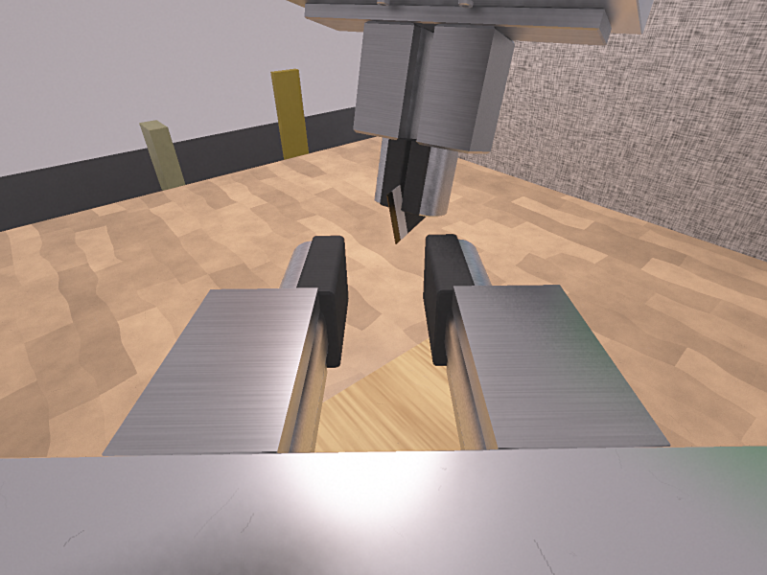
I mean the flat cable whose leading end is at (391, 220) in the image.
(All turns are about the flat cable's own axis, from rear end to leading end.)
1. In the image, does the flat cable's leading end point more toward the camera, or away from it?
Toward

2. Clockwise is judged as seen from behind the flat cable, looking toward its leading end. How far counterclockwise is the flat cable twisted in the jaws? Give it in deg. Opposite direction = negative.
-8
